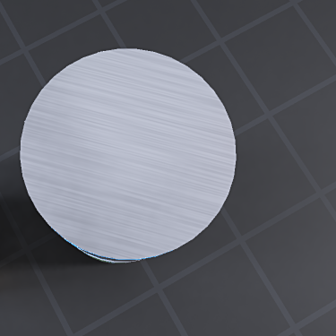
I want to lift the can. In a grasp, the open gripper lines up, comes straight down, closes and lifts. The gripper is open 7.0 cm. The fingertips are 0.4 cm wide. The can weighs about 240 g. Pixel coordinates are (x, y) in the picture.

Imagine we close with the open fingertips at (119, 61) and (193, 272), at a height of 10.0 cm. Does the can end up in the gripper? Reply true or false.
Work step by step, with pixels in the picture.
Way in: clear.
The fingers overlap it by 3.4 cm from their tips.
Width at the pads: 5.1 cm
Once gripped, the pads press on it about 10° from head-on.
Weight: about 240 g
Center of mass: (120, 189), 1.0 cm horizontally from the middle of where it's gripped
The pads can hold that.
Answer: true
